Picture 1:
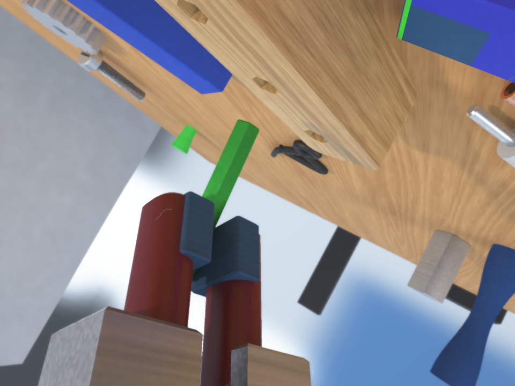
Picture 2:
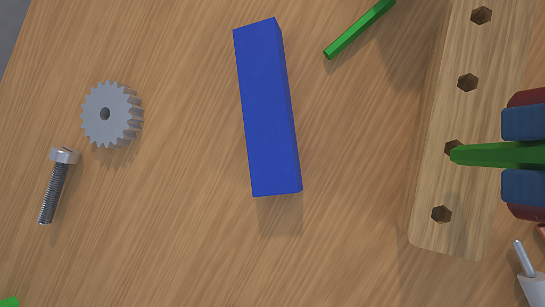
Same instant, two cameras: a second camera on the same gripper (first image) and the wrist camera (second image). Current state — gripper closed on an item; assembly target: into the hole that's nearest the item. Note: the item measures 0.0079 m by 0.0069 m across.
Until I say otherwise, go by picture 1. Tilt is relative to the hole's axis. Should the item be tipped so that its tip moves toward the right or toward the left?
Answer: Its tip should move toward the right.

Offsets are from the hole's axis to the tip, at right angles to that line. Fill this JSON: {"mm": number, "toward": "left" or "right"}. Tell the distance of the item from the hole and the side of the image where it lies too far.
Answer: {"mm": 1, "toward": "right"}

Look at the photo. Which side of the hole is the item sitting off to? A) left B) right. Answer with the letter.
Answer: B

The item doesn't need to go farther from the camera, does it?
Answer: No, it doesn't.

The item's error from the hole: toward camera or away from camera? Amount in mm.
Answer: Away from camera, 4 mm.

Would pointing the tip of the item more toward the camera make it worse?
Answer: No
